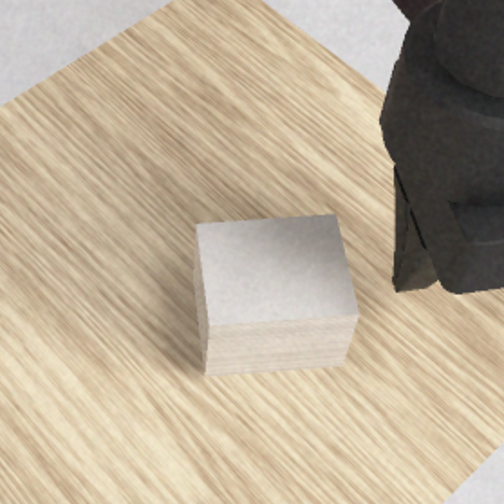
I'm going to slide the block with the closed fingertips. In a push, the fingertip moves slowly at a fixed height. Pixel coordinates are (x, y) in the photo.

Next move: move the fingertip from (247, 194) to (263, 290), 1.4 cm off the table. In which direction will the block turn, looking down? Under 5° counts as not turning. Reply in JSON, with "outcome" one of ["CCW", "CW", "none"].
{"outcome": "none"}
